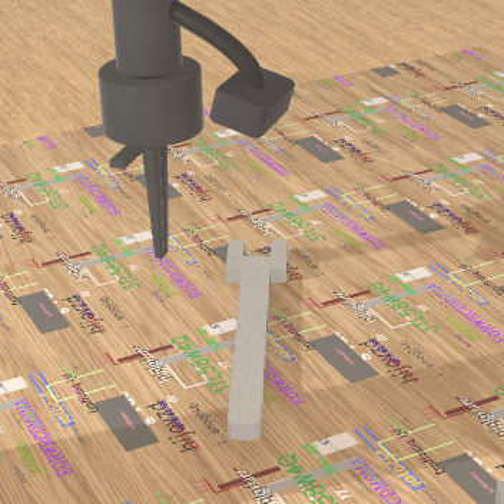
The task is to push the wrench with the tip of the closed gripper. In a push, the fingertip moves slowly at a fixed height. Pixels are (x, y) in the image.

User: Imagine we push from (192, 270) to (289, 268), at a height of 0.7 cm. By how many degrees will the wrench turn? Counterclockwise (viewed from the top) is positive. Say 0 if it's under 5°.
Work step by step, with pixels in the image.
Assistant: In the image, it goes mostly right.
The center of mass is at (252, 320).
The push's line passes above the center of mass.
Pushing right, above the center of mass, turns it clockwise.
Answer: -20
